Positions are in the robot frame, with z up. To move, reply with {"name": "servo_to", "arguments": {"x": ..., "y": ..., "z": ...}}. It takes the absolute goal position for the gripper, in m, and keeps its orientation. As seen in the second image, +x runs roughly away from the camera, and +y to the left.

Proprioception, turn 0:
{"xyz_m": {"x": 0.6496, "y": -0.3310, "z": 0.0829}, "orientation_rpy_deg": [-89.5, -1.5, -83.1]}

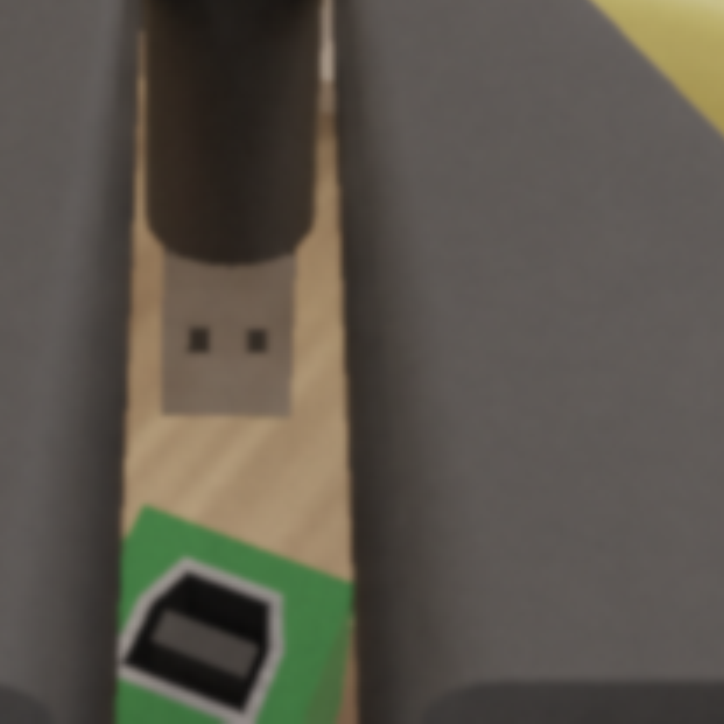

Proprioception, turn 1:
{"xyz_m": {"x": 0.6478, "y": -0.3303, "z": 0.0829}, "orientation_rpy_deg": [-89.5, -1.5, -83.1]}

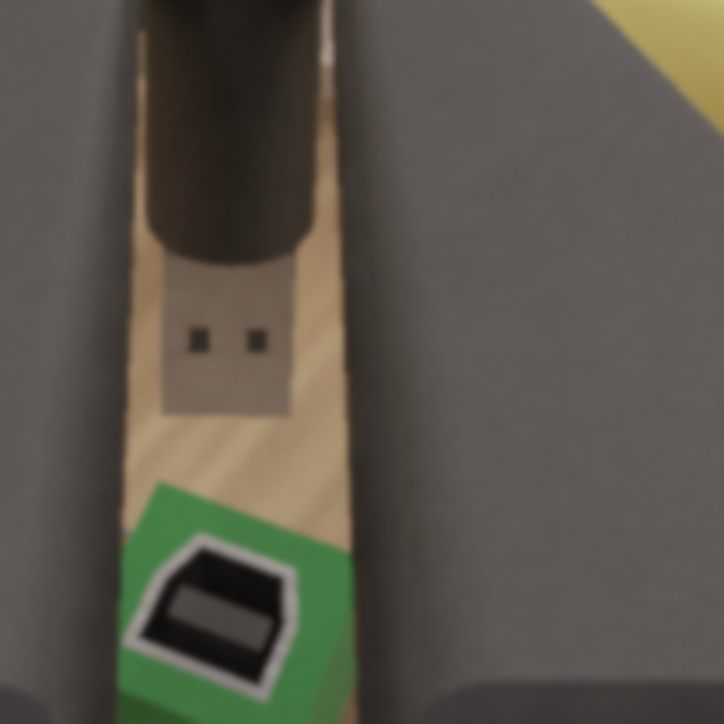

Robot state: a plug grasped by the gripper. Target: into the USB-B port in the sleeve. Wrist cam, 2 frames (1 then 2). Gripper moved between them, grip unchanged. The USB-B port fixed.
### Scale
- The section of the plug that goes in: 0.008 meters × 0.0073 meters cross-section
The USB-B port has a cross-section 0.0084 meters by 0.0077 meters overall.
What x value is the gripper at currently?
0.6478
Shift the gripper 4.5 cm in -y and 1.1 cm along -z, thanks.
{"name": "servo_to", "arguments": {"x": 0.6478, "y": -0.3753, "z": 0.0719}}
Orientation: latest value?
[-89.5, -1.5, -83.1]
